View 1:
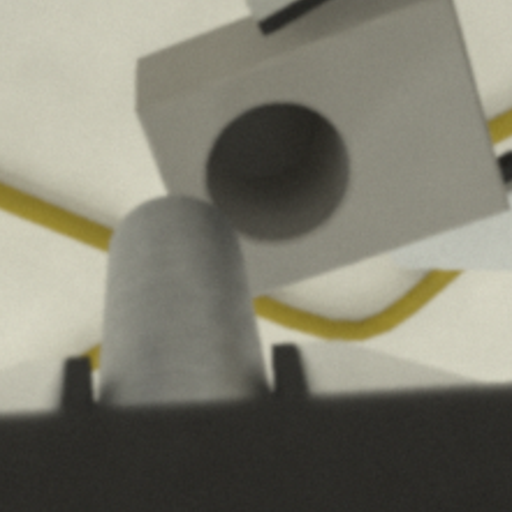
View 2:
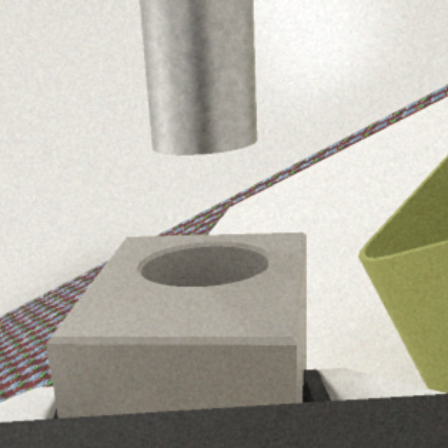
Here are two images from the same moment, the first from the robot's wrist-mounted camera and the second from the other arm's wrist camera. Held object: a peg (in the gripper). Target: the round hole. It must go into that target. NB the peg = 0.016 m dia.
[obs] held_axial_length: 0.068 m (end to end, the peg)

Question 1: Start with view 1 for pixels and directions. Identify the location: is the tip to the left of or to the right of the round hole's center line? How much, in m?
0.0144 m left
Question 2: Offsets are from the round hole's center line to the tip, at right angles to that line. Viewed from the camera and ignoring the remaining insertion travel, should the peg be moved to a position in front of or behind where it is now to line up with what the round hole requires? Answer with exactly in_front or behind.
in_front
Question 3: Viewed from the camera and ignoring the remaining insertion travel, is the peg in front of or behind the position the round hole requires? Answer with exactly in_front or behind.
behind
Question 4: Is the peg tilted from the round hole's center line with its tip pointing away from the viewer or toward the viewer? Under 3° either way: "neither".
neither
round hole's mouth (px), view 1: [278, 174]
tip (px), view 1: [174, 258]
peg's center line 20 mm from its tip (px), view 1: [178, 324]
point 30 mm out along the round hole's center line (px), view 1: [306, 254]
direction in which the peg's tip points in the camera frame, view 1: [0.04, -0.41, 0.91]
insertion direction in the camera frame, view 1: [0.04, -0.41, 0.91]
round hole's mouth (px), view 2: [204, 262]
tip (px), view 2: [204, 143]
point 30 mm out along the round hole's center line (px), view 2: [190, 34]
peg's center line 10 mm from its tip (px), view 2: [200, 73]
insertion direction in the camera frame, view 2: [0.09, 0.88, 0.46]
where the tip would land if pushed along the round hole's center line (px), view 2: [209, 232]
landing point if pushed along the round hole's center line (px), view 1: [172, 222]
